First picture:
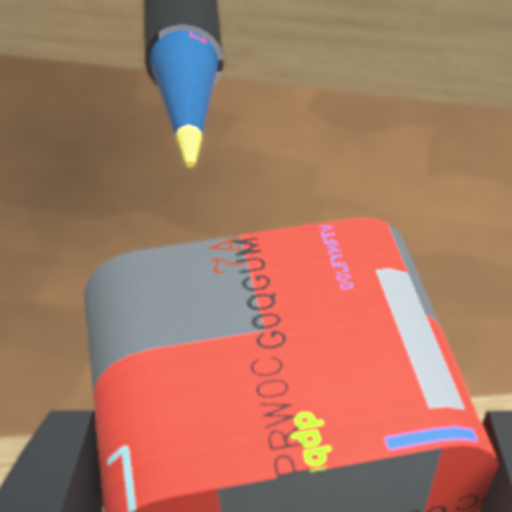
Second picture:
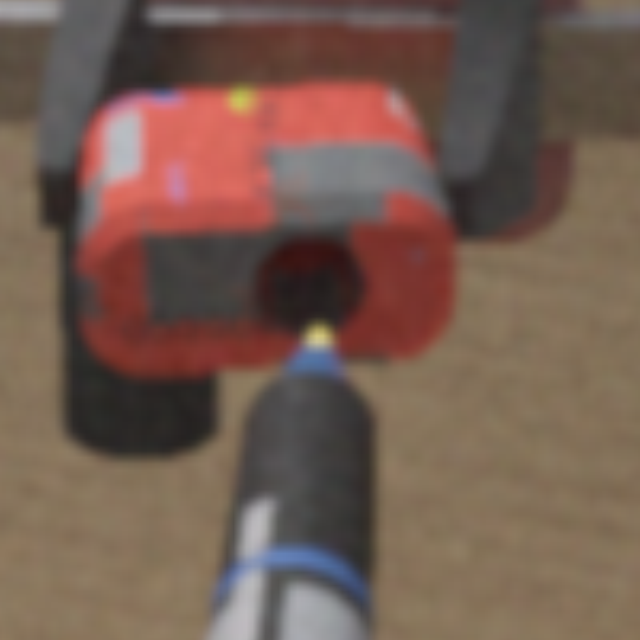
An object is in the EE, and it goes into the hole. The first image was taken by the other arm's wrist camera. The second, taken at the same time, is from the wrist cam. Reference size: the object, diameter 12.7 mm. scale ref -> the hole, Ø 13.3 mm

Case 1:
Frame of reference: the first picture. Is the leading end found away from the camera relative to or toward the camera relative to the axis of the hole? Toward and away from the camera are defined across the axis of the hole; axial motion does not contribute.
Toward
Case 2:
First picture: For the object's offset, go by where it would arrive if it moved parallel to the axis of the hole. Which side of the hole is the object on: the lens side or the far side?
the lens side
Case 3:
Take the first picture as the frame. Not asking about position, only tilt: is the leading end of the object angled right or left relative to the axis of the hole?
Left
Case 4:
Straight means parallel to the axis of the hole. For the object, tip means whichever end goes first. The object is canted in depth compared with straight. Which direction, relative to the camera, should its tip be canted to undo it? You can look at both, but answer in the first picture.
Toward the camera
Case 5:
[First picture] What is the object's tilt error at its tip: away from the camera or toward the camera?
The tip is off by 4° away from the camera.
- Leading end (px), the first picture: (190, 163)
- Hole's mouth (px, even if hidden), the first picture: (213, 286)
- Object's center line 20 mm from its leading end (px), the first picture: (185, 76)
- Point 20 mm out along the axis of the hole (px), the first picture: (192, 192)
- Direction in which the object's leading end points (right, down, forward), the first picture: [0.10, 0.86, -0.50]
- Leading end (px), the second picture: (319, 336)
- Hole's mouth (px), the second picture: (309, 287)
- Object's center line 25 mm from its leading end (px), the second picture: (310, 438)
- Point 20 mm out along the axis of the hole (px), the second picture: (322, 367)
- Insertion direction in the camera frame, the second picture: [-0.02, -0.41, 0.91]
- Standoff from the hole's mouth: 21.1 mm
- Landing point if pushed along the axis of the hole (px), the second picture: (306, 253)
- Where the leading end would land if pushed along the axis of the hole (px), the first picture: (212, 263)
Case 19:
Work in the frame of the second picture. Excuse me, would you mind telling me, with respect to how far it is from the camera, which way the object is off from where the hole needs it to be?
Too near the camera
